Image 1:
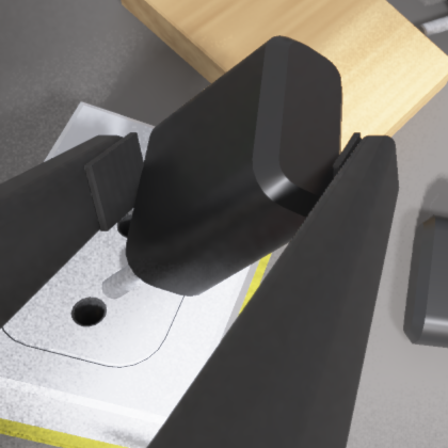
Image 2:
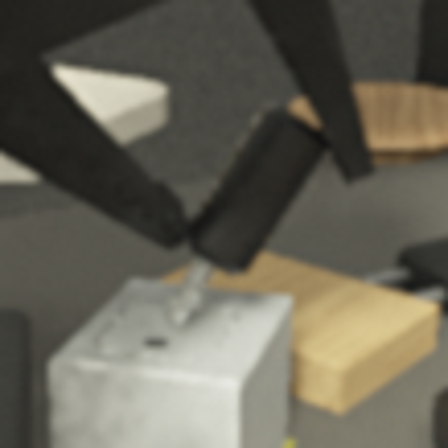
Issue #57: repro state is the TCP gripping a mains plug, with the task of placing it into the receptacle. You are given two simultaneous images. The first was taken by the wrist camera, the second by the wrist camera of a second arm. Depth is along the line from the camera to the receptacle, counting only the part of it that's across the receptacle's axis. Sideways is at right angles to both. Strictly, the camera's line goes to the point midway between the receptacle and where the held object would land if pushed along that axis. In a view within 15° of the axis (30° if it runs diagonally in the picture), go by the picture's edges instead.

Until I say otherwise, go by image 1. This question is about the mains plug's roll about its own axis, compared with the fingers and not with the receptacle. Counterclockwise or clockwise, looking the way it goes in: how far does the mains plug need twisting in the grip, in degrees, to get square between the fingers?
clockwise, 13 degrees
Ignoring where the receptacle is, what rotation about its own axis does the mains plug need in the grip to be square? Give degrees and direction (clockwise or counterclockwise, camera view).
13° clockwise
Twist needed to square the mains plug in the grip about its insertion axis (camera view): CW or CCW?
CW
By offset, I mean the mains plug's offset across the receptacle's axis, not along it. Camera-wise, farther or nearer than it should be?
Farther
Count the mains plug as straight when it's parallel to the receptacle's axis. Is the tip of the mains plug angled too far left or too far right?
Too far left
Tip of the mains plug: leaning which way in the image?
Left
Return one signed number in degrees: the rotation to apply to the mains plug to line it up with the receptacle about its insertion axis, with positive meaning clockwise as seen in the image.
11
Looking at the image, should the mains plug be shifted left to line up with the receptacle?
Yes
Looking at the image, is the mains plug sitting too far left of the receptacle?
No
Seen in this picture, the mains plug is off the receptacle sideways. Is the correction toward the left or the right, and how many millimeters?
Toward the left, 2 mm
